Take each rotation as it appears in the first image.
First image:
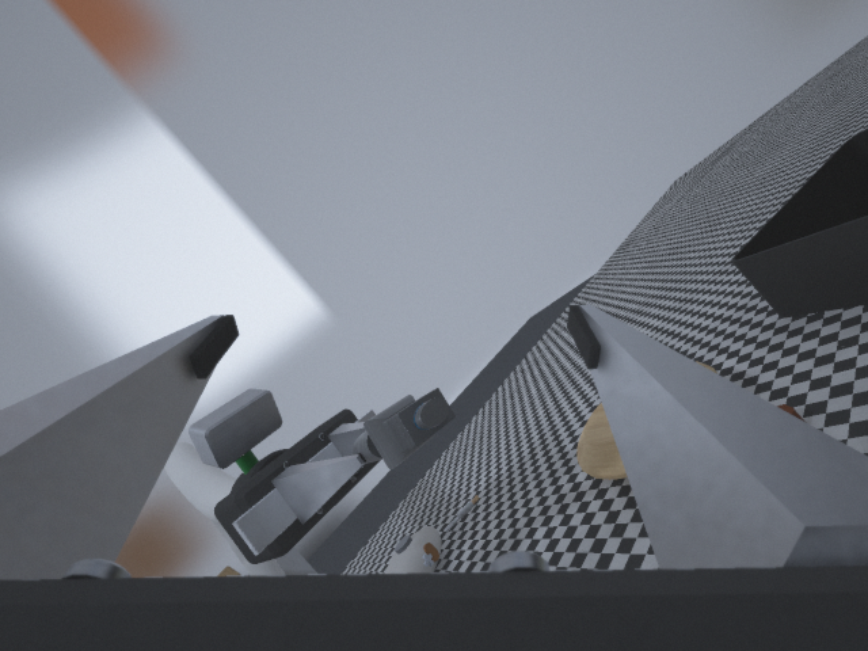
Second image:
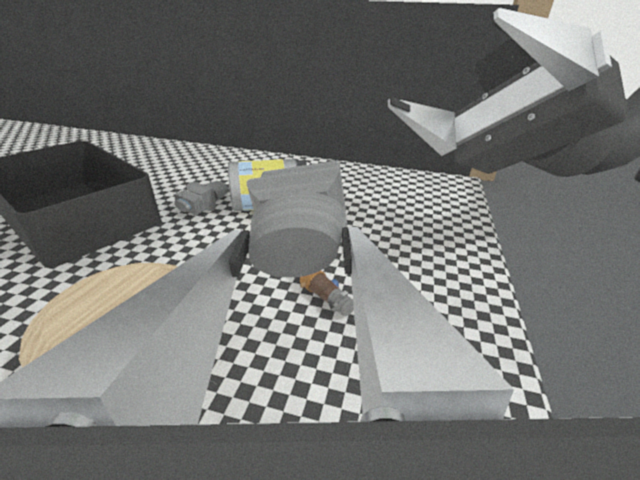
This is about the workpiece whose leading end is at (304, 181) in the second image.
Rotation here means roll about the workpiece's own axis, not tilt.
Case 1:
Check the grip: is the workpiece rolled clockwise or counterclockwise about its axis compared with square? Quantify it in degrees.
6.6 degrees clockwise
